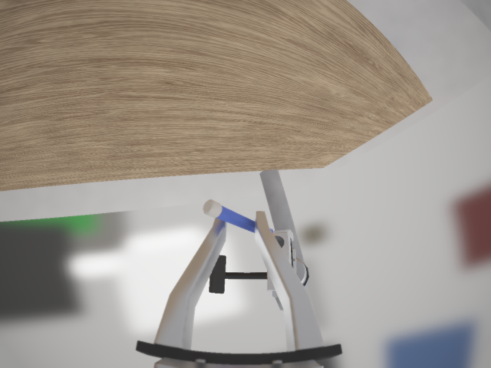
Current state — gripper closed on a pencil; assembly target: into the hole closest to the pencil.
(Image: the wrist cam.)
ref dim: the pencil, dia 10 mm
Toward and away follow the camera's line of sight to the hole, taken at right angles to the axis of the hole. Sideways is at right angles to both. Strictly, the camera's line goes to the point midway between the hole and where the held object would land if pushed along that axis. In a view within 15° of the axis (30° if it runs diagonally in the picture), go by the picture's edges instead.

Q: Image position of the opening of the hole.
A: (277, 242)
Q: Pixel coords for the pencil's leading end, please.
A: (276, 236)
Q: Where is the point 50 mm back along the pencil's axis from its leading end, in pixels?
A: (244, 223)
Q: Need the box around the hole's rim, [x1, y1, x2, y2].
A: [270, 235, 284, 249]
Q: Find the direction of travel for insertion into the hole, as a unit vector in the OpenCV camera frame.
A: [0.28, 0.48, 0.83]
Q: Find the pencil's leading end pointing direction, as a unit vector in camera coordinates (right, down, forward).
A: [0.58, 0.39, 0.71]
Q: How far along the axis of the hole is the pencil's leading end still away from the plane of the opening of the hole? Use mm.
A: Can't tell exactly at this size: probably 18 to 42 mm. A closer look would settle it.
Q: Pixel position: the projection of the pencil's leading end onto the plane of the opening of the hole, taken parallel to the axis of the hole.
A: (279, 242)
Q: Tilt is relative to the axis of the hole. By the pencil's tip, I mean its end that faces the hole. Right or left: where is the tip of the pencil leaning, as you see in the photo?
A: right
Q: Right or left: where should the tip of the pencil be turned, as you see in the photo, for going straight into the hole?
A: left
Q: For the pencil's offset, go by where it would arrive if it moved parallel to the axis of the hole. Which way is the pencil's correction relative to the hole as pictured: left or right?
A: Left
